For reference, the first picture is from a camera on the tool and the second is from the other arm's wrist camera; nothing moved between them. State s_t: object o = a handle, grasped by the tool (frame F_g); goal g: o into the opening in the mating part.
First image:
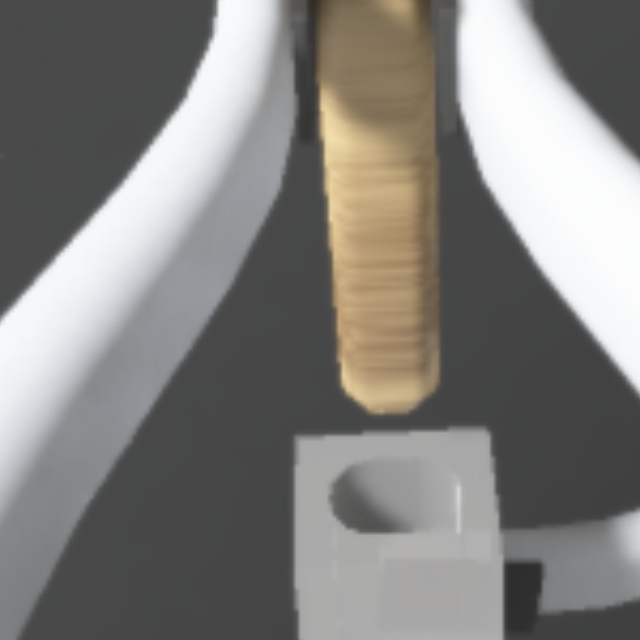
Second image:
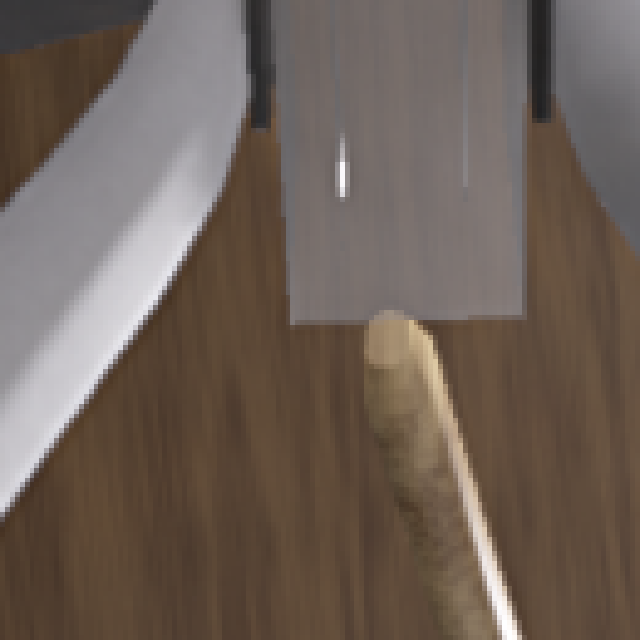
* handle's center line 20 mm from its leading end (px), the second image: (439, 505)
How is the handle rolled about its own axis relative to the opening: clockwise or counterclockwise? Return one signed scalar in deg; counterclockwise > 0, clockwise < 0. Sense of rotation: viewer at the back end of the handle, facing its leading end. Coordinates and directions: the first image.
0
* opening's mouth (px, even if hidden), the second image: (404, 219)
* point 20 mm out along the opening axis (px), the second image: (409, 402)
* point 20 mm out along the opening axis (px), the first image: (388, 355)
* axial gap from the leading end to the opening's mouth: 12.6 mm
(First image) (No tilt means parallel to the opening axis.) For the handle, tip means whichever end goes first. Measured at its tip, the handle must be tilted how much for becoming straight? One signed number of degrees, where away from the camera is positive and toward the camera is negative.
-11°
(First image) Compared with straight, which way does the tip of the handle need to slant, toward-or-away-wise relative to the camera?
Toward the camera
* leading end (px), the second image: (388, 338)
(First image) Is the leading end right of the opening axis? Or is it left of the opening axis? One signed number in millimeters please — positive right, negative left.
+0.1
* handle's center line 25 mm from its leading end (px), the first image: (384, 247)
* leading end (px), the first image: (391, 397)
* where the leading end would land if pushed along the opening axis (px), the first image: (395, 483)
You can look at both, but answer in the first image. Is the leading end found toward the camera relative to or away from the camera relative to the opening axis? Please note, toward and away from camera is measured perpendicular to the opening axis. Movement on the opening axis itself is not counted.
away
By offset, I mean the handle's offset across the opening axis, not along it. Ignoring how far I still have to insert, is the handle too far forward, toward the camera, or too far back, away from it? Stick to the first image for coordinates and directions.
It's too far back.
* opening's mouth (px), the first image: (395, 495)
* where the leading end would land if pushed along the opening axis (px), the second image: (384, 221)
